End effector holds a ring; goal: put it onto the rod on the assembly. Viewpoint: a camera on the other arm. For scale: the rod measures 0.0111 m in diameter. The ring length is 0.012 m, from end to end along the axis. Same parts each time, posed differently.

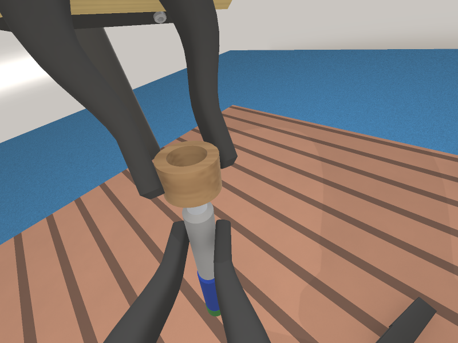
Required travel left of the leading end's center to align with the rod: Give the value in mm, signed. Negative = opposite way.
0.0
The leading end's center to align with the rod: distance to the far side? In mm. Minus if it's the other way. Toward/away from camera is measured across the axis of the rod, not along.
0.0
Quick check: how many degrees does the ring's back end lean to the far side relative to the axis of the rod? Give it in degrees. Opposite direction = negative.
5

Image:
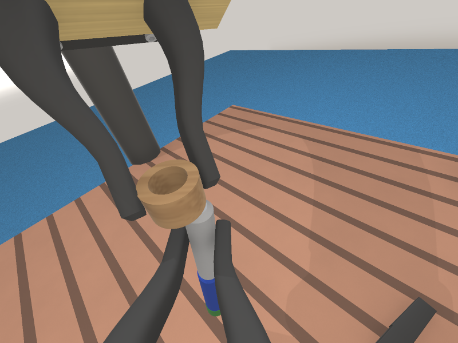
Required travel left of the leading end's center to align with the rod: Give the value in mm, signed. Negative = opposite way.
-5.7
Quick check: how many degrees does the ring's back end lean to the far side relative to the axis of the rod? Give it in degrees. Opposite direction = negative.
-1
